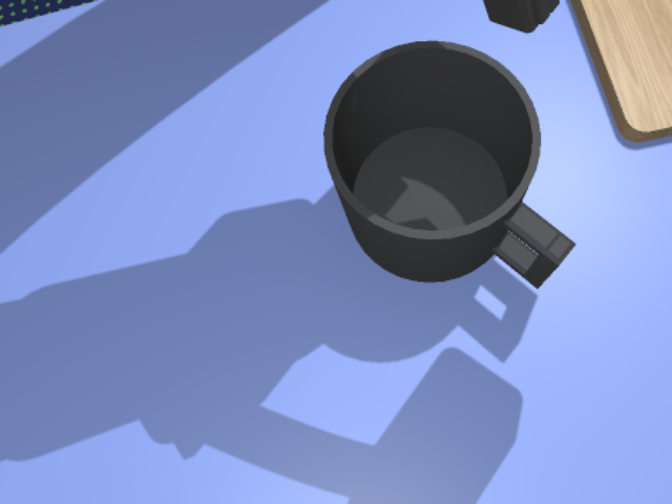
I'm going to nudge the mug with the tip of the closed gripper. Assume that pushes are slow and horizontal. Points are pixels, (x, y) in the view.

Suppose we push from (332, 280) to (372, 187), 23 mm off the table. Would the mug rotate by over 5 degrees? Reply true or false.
true

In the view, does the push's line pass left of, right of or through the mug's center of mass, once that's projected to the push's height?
Left of it

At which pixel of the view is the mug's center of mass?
(440, 184)
